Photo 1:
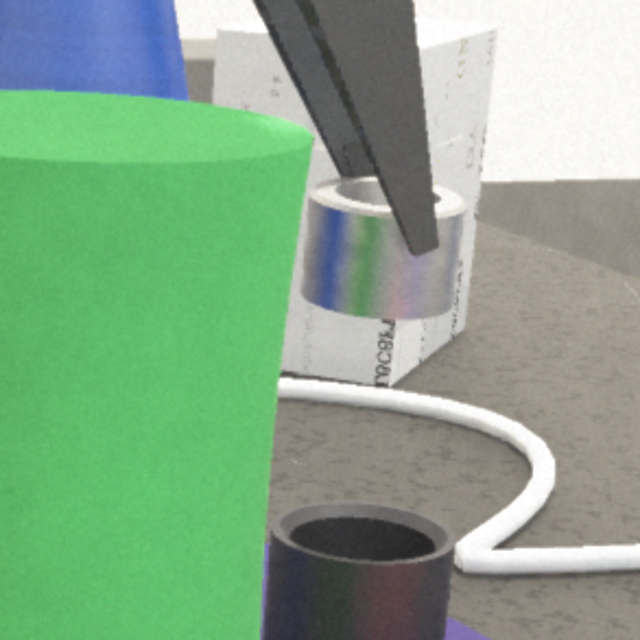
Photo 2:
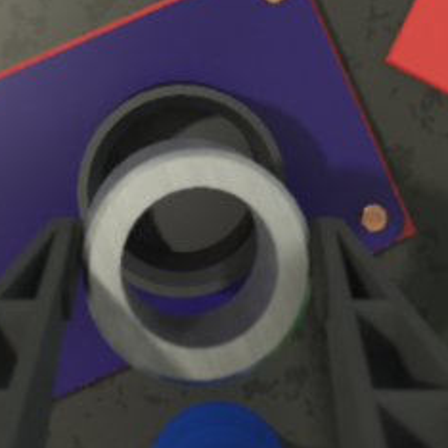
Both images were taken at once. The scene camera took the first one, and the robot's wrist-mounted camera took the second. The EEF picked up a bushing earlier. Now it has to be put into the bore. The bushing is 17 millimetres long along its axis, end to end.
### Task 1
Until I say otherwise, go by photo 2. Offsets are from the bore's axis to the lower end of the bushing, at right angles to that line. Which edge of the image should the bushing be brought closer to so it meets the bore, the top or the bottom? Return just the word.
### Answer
top
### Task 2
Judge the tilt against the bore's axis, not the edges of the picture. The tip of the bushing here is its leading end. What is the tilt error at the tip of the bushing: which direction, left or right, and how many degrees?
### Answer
Left, 3°
